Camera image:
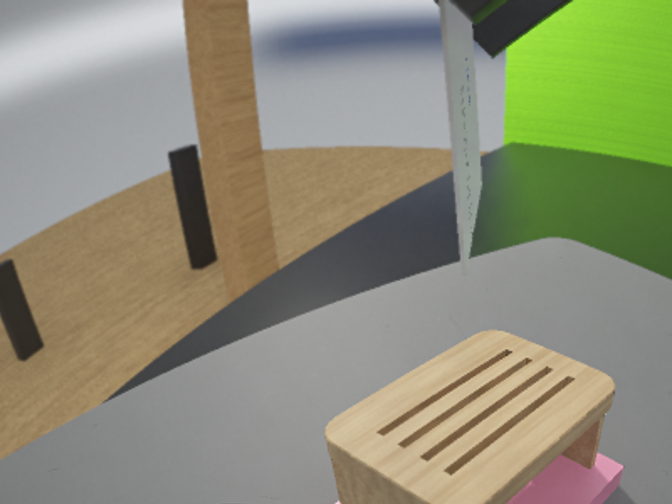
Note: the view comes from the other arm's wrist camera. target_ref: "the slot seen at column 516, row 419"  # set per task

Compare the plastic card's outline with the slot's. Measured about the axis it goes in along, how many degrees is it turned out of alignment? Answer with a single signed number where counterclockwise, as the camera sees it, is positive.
+35 degrees
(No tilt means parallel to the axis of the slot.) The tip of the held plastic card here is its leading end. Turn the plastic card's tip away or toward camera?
toward
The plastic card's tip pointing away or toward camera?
away
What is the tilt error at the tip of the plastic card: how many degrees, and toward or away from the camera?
8° away from the camera
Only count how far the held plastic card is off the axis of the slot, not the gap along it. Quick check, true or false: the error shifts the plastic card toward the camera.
False
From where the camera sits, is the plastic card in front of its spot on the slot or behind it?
behind
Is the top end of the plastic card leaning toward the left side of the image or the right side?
Left side
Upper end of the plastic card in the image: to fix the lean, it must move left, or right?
right
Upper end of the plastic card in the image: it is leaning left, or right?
left
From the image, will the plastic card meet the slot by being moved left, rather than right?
No
